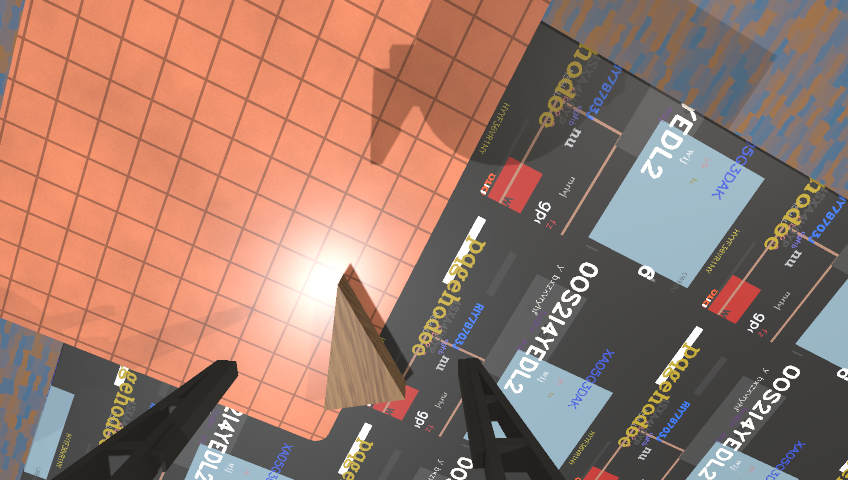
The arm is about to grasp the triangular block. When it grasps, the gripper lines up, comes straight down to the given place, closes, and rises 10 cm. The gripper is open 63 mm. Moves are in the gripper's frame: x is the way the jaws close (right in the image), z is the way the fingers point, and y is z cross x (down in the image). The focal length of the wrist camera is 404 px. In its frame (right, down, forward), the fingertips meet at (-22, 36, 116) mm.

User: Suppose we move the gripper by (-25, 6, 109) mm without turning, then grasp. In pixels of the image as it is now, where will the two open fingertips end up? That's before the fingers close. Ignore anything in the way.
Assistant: (280, 268) and (395, 267)

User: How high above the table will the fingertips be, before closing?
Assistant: 11 mm

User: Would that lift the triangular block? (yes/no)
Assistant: no

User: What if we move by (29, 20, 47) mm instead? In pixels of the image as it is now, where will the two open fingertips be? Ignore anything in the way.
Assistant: (363, 348) and (516, 346)

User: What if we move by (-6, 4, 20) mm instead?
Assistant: (246, 344) and (433, 342)
